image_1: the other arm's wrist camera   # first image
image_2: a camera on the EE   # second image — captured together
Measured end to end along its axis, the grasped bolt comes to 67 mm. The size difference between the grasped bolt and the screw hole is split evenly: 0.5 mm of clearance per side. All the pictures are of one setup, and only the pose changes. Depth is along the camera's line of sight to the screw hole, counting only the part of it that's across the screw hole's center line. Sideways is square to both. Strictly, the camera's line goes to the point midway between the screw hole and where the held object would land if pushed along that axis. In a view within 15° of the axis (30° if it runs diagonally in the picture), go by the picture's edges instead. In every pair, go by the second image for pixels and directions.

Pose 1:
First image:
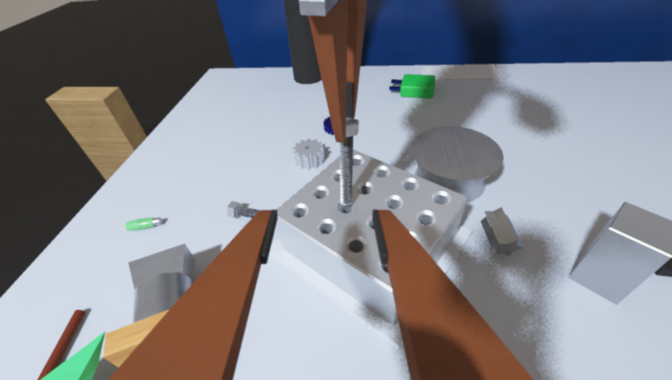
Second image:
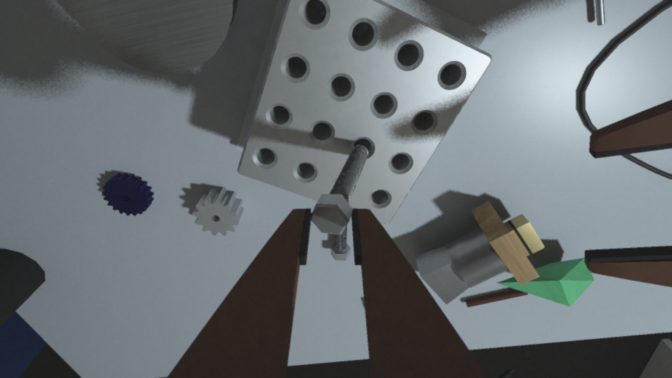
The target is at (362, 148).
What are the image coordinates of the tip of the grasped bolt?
(360, 152)
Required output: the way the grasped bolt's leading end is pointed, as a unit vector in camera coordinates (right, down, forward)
[0.26, -0.52, 0.81]

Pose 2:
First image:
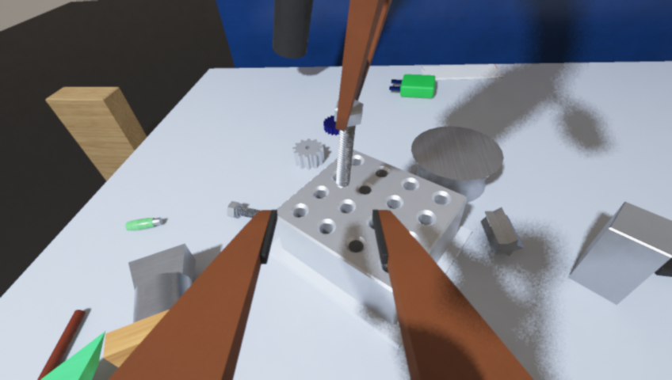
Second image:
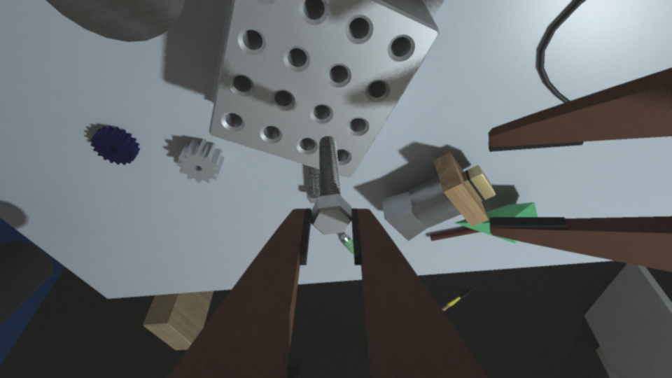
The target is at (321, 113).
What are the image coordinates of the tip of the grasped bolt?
(327, 142)
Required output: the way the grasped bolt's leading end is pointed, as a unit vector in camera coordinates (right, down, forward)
[-0.05, -0.61, 0.79]

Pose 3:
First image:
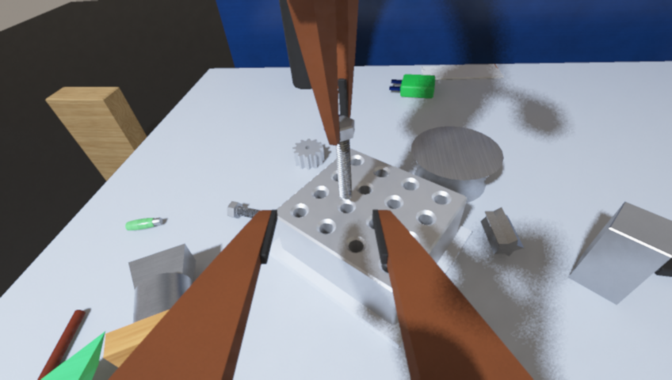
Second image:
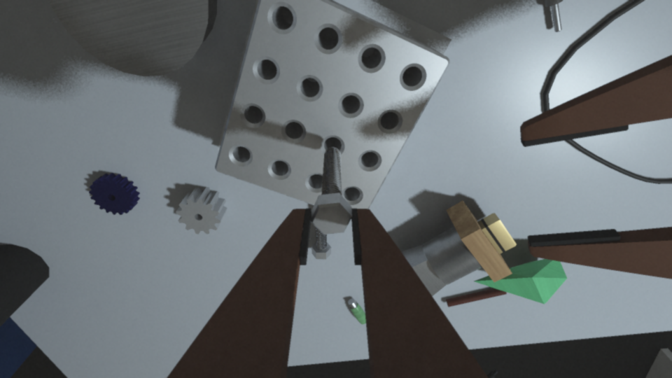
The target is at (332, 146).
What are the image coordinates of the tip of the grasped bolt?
(332, 154)
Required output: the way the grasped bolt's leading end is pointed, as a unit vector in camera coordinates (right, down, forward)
[0.00, -0.50, 0.86]

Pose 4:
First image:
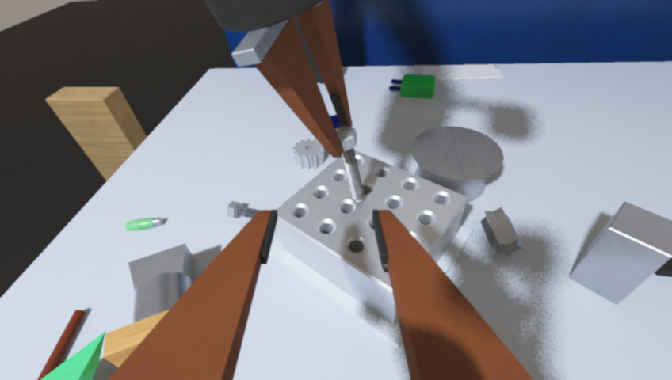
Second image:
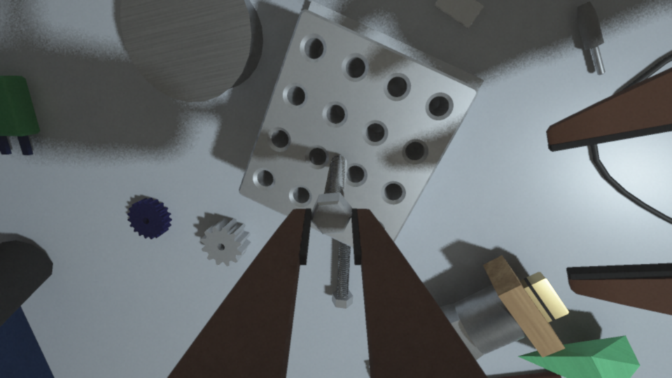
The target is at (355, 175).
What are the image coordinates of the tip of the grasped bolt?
(338, 162)
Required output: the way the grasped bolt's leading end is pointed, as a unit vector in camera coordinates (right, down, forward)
[0.06, -0.43, 0.90]

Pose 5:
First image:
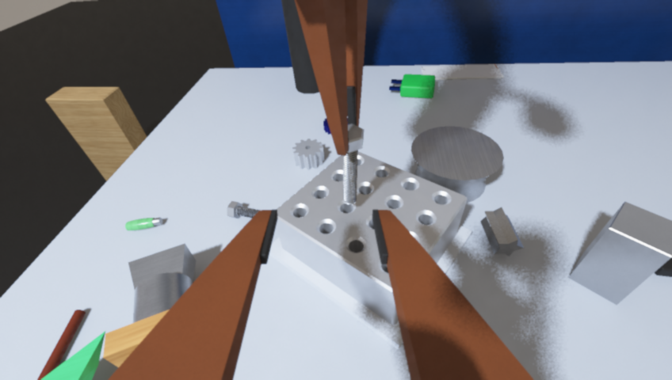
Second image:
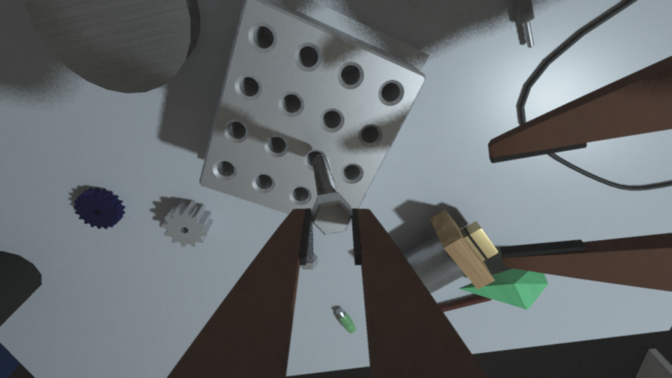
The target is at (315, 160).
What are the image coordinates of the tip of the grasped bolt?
(320, 162)
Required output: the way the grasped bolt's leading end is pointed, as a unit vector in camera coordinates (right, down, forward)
[-0.12, -0.43, 0.90]
